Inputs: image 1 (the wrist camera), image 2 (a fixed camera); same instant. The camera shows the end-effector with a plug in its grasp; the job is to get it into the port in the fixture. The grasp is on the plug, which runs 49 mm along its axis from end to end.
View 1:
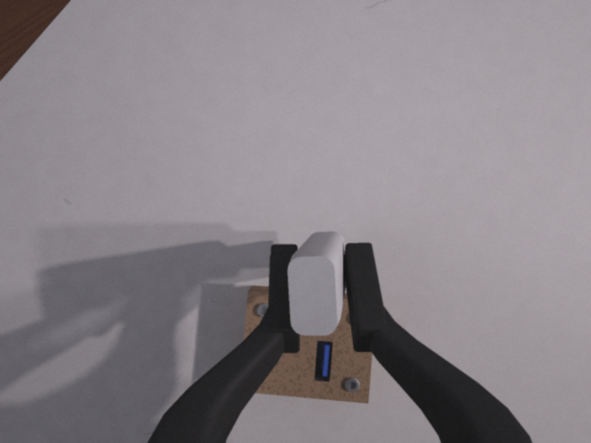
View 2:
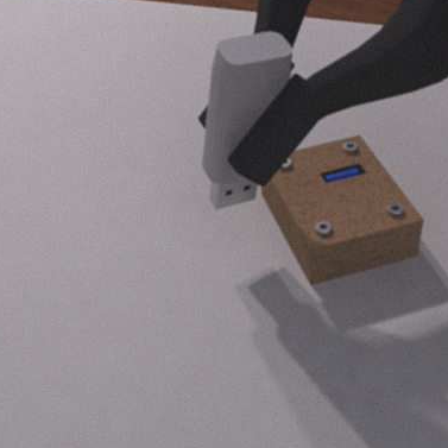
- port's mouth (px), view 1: [323, 361]
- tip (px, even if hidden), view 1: [330, 255]
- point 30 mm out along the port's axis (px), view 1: [330, 397]
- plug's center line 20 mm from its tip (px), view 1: [324, 268]
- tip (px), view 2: [232, 199]
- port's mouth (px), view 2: [343, 173]
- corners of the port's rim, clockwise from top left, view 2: [319, 173], [360, 163], [367, 173], [326, 183]
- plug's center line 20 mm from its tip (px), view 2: [240, 144]
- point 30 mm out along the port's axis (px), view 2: [349, 80]
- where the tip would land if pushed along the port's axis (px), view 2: [232, 202]
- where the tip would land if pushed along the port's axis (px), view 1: [330, 254]

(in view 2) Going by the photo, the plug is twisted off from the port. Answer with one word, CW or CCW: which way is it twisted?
CCW

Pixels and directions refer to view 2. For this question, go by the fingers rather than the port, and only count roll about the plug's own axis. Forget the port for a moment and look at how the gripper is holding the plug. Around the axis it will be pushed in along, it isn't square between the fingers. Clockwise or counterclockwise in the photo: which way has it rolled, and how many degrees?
counterclockwise, 2 degrees

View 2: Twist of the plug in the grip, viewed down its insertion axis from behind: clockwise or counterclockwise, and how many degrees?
Counterclockwise 2°

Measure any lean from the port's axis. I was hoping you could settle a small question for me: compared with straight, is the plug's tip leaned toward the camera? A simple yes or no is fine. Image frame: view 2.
No

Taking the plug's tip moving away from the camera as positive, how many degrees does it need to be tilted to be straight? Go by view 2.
-5°

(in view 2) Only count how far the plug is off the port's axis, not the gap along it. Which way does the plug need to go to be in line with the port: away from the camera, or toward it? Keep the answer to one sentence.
It needs to go away from the camera.

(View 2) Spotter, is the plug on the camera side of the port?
Yes

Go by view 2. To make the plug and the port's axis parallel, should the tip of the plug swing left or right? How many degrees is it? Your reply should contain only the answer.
9° right

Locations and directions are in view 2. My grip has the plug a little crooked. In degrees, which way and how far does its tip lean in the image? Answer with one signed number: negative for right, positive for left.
9°

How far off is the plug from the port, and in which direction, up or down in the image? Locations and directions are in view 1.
32.9 mm up

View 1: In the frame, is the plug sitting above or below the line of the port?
Above
